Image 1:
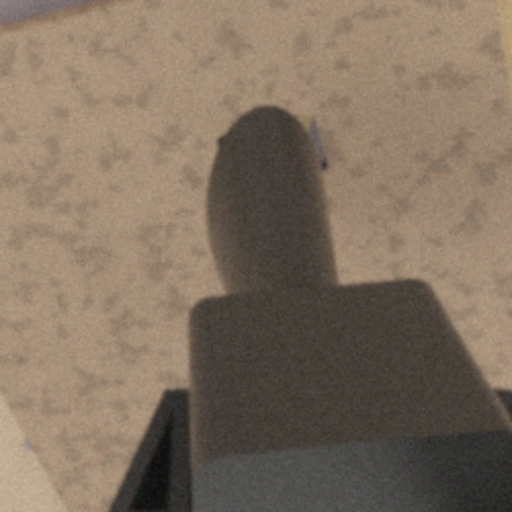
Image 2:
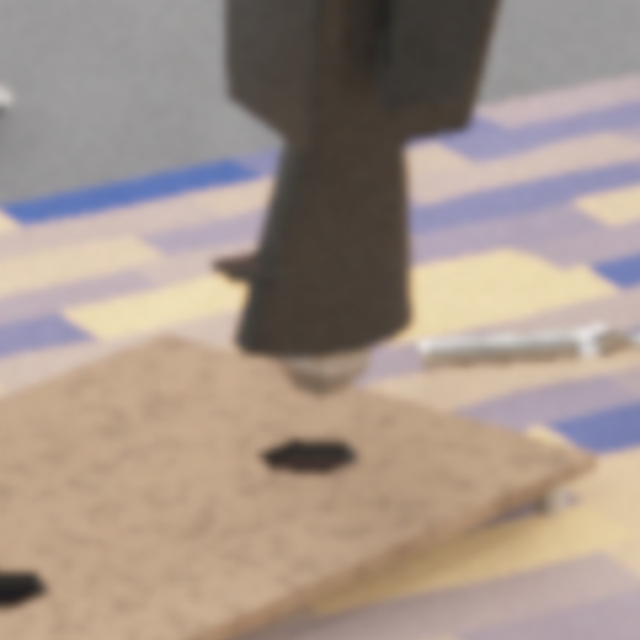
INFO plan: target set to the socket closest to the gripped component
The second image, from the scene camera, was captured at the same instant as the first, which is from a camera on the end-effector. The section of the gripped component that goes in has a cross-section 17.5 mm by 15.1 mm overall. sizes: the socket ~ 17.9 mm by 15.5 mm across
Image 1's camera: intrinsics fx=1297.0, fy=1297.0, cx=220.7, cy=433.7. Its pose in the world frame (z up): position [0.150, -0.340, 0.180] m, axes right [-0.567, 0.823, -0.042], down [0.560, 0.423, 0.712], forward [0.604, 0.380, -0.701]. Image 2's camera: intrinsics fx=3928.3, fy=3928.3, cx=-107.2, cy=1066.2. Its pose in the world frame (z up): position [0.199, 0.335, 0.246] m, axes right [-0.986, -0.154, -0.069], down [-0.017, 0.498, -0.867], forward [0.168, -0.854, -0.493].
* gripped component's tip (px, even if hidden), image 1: (256, 176)
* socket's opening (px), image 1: (272, 154)
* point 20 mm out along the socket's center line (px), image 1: (270, 232)
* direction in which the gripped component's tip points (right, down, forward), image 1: [-0.11, -0.68, 0.72]
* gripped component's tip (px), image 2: (318, 384)
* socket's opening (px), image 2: (308, 456)
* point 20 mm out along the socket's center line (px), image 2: (306, 339)
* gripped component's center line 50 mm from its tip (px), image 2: (349, 94)
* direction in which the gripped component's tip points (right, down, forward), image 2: [-0.03, 0.80, 0.60]
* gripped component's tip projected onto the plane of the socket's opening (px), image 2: (319, 447)
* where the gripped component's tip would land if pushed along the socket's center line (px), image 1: (258, 134)

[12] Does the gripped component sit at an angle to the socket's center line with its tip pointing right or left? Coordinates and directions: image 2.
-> left

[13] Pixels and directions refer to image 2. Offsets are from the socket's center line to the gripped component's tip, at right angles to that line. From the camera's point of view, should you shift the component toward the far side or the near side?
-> The near side

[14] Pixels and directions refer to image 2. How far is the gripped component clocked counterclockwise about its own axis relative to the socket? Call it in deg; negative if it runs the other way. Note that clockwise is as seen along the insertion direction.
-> -15.2

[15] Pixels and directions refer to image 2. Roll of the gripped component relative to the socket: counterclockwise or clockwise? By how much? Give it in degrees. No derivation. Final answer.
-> clockwise, 15.2 degrees

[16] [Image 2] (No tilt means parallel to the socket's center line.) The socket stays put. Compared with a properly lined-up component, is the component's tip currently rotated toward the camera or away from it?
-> The tip is rotated 6.6° away from the camera.
